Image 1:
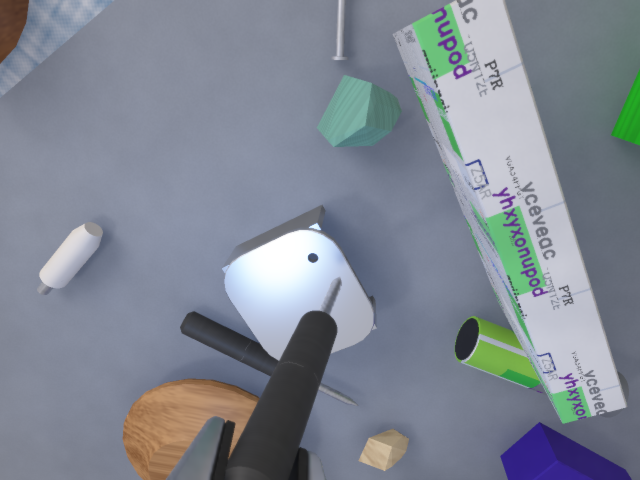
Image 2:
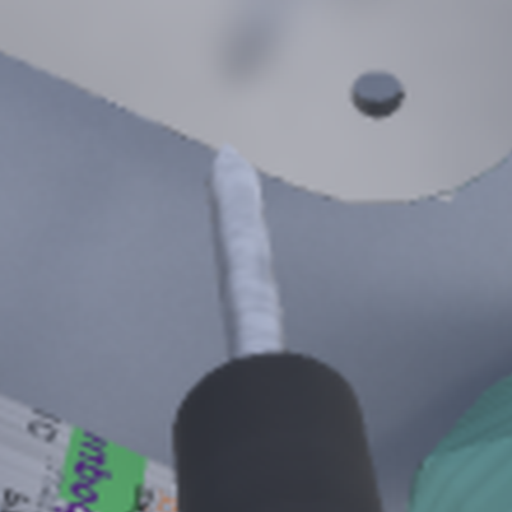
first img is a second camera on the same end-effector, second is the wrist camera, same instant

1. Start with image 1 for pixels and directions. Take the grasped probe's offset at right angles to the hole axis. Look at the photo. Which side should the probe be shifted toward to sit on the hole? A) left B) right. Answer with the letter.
A

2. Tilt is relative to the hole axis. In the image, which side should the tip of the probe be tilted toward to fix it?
Left

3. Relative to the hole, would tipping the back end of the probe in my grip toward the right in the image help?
Yes

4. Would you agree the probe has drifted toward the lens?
No

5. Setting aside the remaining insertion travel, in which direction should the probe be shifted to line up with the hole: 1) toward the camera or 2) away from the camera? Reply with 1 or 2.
1

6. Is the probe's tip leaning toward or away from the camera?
It's leaning away from the camera.
